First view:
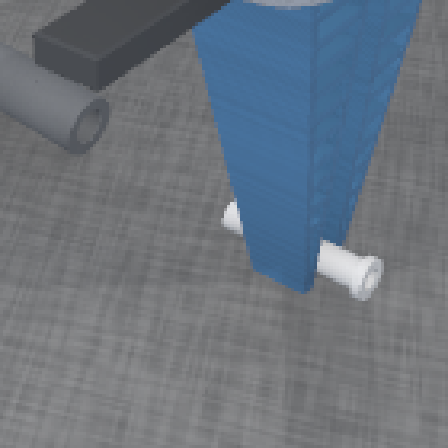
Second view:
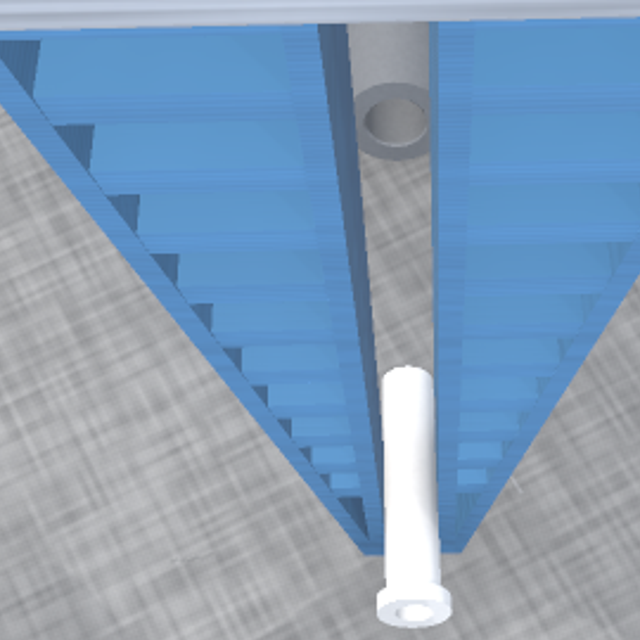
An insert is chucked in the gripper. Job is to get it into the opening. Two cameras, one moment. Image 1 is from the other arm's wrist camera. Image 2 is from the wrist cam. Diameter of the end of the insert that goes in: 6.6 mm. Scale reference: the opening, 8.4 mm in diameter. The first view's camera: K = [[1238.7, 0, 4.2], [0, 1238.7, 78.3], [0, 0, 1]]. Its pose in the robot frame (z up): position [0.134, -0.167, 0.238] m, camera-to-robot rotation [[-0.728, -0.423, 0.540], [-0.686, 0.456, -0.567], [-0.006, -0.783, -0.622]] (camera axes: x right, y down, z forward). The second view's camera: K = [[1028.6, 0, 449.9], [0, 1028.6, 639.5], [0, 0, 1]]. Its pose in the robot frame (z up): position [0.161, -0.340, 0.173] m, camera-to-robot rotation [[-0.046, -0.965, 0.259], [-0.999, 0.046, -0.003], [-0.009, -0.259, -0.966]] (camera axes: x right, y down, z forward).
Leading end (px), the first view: (231, 213)
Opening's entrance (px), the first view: (89, 127)
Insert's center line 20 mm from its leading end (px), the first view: (314, 252)
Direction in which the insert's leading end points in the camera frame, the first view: [-0.72, -0.33, 0.61]
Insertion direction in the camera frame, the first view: [-0.73, -0.42, 0.54]
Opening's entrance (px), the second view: (396, 123)
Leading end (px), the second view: (407, 382)
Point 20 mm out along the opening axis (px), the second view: (400, 248)
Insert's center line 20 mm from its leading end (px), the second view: (411, 518)
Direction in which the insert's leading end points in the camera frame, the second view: [-0.04, -0.93, 0.37]
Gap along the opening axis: 0.0394 m
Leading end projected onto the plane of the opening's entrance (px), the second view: (397, 129)
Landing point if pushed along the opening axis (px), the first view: (89, 130)

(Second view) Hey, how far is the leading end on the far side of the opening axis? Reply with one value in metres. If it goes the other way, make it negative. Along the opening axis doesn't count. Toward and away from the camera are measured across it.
+0.0012

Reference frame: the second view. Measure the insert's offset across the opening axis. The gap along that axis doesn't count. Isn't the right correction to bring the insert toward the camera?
Yes

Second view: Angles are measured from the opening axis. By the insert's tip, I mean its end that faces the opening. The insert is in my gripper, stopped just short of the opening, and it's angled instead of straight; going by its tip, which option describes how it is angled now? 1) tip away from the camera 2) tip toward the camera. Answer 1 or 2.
1

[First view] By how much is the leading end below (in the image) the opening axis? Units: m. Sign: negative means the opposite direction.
+0.0007
